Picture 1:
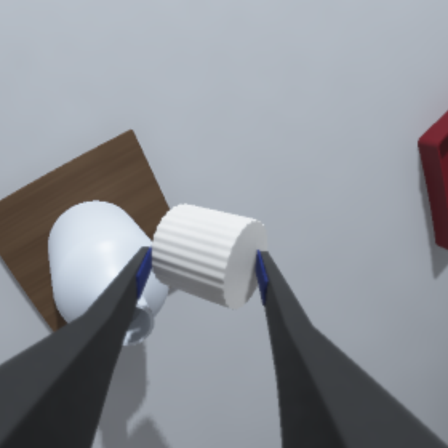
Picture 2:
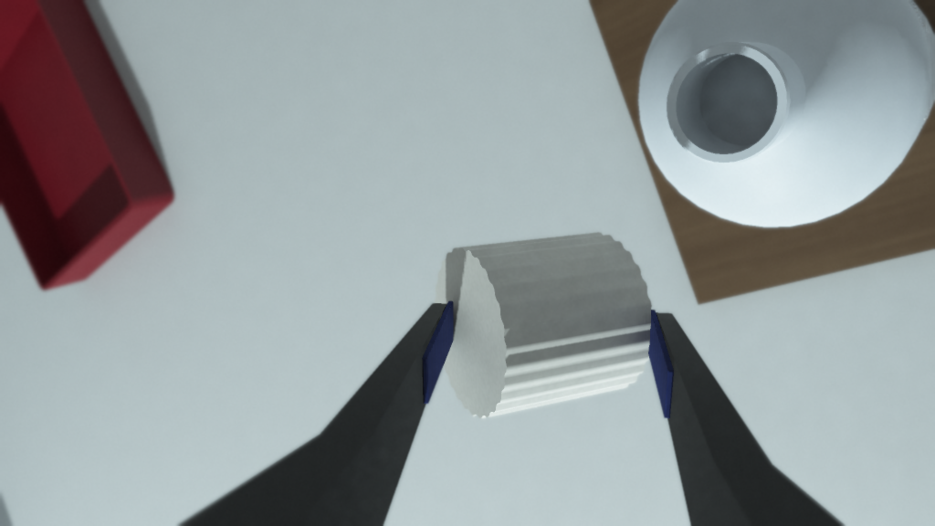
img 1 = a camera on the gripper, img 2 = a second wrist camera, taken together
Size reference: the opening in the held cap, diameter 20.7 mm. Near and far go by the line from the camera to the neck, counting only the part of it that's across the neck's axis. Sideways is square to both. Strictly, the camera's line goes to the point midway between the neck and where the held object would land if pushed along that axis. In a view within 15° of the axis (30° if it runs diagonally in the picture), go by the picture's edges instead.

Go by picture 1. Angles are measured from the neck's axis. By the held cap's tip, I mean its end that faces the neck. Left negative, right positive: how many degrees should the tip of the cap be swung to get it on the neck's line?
32°
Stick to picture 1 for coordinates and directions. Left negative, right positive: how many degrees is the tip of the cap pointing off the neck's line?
-32°
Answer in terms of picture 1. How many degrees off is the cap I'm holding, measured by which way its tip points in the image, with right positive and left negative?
-32°
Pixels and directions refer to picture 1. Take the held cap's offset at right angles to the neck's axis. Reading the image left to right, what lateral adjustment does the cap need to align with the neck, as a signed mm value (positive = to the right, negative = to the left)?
-14 mm
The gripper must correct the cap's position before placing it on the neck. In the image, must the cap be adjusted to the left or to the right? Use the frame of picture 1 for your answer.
To the left
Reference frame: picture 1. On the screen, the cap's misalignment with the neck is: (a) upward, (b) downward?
(a) upward
